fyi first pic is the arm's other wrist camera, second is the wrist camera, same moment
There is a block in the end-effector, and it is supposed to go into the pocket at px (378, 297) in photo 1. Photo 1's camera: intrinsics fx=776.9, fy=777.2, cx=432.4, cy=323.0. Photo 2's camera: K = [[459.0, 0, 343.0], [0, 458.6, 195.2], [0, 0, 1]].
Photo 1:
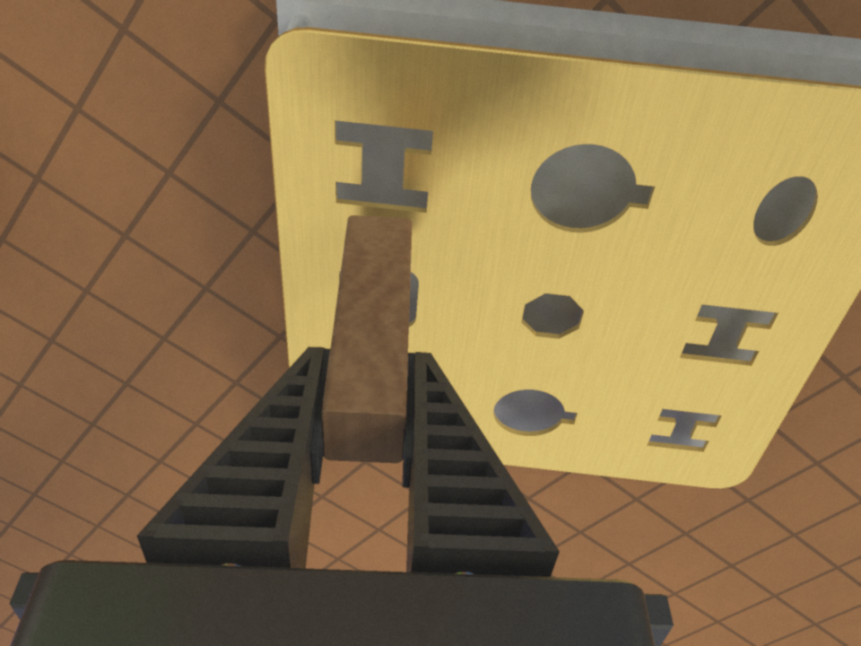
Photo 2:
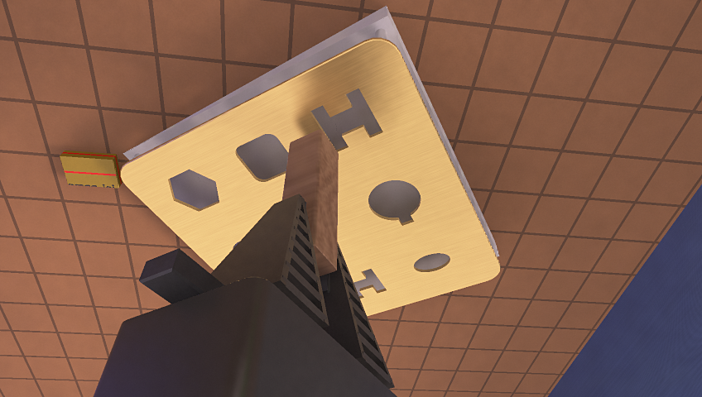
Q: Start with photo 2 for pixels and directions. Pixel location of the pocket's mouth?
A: (265, 158)

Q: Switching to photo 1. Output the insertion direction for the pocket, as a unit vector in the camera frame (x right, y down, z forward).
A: [0.09, -0.68, 0.73]

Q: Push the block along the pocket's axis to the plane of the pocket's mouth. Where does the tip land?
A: (383, 221)

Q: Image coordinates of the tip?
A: (379, 241)

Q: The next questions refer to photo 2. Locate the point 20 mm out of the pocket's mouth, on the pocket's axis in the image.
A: (257, 185)

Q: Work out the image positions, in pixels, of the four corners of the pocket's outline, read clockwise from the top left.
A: (231, 149), (272, 130), (299, 167), (259, 184)

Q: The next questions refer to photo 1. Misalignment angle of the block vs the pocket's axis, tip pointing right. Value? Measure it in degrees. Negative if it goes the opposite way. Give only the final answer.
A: -5

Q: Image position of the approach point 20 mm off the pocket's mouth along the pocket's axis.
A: (367, 347)

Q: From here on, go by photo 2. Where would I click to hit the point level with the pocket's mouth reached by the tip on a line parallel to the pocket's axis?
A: (316, 137)

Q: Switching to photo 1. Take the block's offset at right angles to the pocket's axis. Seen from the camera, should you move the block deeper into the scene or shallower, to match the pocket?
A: Deeper

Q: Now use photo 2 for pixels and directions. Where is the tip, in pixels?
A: (314, 148)

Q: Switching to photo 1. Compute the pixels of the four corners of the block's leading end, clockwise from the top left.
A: (347, 214), (412, 218), (409, 267), (347, 264)

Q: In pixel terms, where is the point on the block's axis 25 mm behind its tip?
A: (373, 309)
